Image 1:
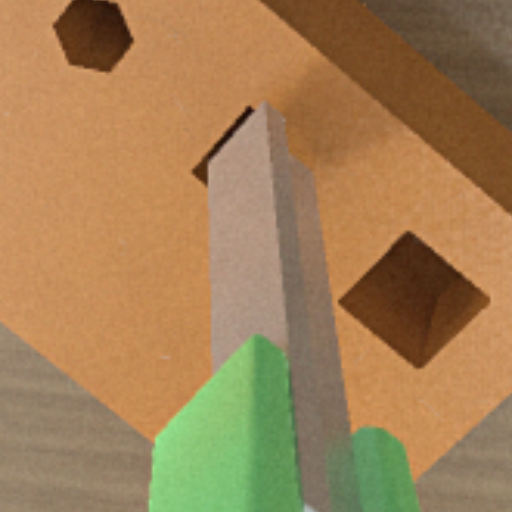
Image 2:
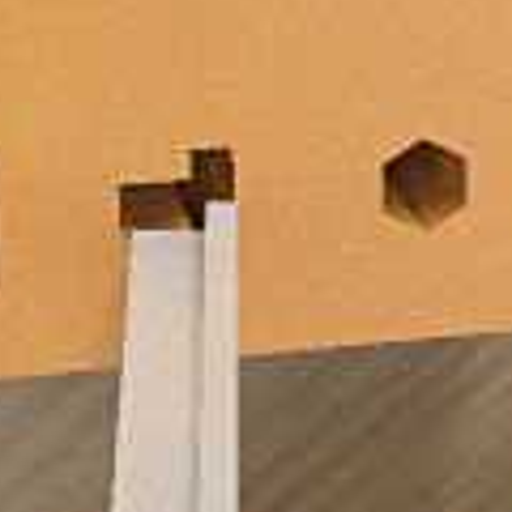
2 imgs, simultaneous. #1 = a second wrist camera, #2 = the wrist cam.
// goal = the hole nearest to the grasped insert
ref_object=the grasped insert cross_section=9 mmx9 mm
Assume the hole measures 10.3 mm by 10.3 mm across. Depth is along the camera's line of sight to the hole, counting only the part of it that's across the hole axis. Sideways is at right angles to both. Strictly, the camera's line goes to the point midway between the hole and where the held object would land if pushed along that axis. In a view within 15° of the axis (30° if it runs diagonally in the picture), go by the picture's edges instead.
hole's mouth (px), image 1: [256, 170]
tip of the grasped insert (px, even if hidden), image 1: [268, 157]
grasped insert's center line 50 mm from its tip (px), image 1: [290, 381]
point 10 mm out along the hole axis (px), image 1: [238, 209]
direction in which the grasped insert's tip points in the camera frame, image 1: [0.01, -0.51, 0.86]
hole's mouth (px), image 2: [177, 207]
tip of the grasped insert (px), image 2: [185, 247]
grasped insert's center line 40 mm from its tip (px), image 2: [175, 494]
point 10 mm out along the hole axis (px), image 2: [192, 241]
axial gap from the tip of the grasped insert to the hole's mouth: 2 mm
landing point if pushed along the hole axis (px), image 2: [182, 239]
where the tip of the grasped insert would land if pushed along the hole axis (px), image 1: [272, 149]

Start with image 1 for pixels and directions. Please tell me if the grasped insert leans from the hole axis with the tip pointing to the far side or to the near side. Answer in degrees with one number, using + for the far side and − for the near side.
6.6

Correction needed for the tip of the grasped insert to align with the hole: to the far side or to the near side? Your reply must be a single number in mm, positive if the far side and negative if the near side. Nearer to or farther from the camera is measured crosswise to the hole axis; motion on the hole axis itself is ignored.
3

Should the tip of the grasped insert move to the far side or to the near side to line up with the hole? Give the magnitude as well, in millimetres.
far side, 3 mm

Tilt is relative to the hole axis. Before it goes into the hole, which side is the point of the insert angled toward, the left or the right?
It's angled toward the left.

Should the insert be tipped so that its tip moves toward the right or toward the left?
Its tip should move toward the right.

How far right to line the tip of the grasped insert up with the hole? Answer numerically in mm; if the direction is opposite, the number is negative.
-1

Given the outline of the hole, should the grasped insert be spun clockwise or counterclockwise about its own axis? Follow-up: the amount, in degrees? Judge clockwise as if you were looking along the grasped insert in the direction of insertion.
counterclockwise, 1.9 deg
